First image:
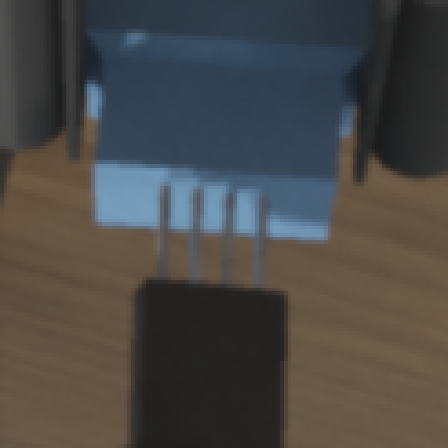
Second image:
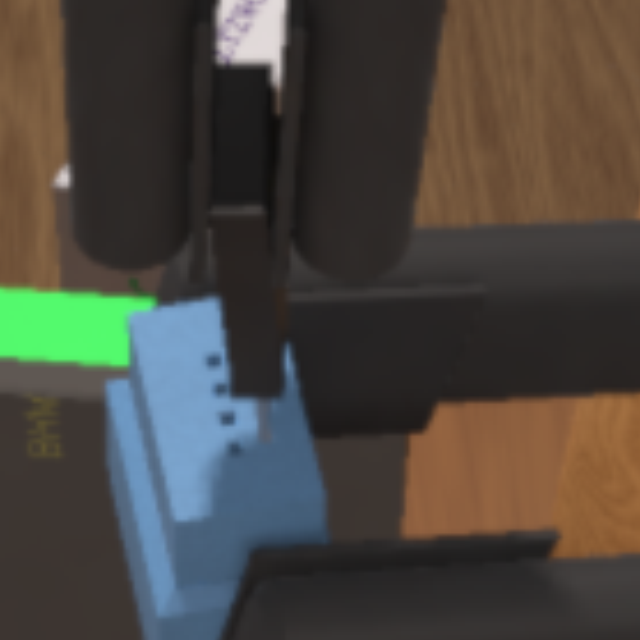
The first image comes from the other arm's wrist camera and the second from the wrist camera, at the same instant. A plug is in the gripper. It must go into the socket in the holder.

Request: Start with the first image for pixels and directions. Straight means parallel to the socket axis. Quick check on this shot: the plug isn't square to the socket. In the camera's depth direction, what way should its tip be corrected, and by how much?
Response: Away from the camera, 6°
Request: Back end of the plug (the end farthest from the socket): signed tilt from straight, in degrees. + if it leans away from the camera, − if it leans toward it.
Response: 6°
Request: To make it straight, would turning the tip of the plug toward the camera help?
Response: No
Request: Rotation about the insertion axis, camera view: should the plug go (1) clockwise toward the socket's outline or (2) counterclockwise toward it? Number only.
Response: 2
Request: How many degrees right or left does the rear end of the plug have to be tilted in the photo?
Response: 3° left.
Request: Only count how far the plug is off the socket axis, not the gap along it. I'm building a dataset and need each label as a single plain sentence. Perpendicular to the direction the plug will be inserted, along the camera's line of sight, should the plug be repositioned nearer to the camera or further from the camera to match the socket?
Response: It should be repositioned further from the camera.
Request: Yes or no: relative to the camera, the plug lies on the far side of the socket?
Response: No
